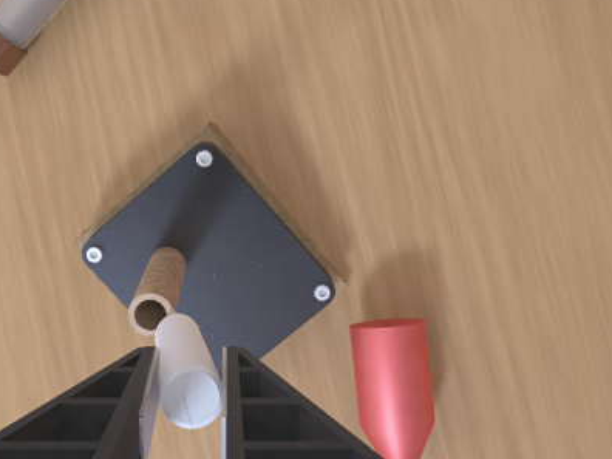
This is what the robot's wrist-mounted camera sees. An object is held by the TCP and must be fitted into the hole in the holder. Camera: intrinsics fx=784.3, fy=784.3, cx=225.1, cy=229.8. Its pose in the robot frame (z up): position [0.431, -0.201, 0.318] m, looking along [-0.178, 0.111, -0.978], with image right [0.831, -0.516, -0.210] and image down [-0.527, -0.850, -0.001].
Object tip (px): (171, 311)
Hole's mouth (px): (150, 315)
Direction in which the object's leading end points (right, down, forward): [-0.10, -0.03, 0.99]
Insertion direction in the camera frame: [0.02, -0.22, 0.97]
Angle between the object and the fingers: 12 degrees
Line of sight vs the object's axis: 8 degrees
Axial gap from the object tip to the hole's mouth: 0.4 mm
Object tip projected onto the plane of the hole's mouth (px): (171, 311)
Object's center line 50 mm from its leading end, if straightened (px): (154, 378)
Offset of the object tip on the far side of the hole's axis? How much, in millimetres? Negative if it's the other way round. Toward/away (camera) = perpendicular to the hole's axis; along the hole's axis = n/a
-3.1
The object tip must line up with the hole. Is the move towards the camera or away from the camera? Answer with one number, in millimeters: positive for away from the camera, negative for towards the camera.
3.1
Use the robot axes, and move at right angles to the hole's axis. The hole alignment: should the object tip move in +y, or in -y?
+y
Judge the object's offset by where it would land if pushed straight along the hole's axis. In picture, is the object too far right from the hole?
Yes
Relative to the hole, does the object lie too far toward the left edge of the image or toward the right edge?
It lies too far toward the right edge.
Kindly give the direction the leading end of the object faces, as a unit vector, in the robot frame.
[-0.24, 0.19, -0.95]
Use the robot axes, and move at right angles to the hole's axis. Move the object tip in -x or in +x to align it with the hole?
-x
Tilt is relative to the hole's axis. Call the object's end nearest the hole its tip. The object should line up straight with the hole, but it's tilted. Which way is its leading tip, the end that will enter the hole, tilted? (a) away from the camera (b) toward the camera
a
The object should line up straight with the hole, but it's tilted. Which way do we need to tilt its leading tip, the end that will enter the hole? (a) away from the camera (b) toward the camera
b
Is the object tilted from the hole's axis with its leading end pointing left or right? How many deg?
Left, 3 degrees
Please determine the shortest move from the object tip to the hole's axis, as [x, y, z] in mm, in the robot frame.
[-6.1, 2.4, 1.0]
